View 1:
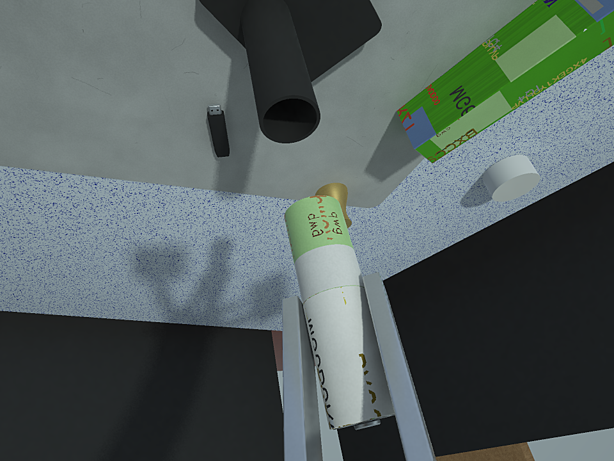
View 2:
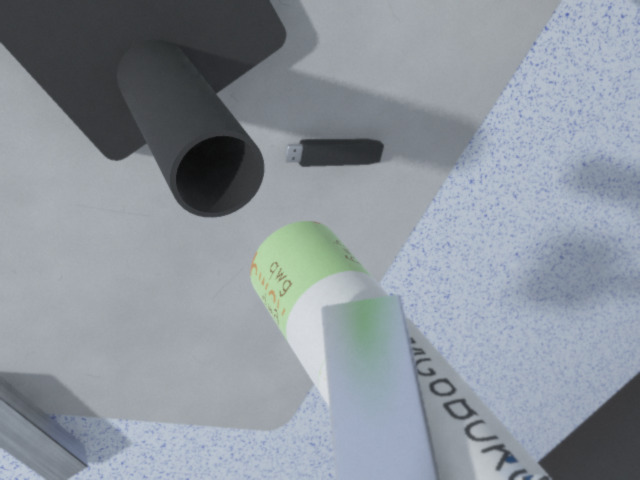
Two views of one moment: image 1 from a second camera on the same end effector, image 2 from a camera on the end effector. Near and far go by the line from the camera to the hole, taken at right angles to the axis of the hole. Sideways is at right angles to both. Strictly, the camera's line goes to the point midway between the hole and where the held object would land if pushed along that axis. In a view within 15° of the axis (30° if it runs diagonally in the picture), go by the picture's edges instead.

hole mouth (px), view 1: (290, 121)
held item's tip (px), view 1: (312, 211)
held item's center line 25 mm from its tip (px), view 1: (328, 273)
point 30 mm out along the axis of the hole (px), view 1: (303, 176)
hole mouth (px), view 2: (218, 175)
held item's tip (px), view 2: (295, 262)
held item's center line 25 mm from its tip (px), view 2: (348, 332)
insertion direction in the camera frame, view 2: [-0.41, -0.53, 0.75]
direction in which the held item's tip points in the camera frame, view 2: [-0.43, -0.51, 0.75]
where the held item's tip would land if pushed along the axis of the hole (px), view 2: (233, 171)
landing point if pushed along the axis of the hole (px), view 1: (292, 128)
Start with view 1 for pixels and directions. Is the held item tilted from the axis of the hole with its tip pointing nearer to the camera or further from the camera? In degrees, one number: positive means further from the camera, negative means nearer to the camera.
-1
